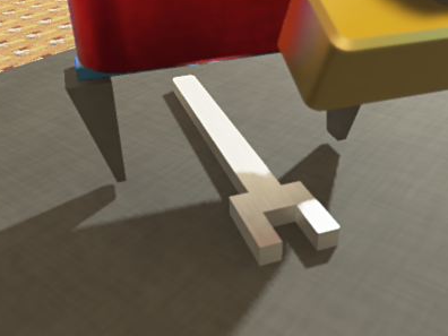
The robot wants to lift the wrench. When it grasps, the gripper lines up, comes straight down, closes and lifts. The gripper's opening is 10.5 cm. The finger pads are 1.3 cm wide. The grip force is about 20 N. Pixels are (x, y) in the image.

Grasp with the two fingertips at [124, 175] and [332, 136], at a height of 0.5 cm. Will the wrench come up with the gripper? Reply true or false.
true
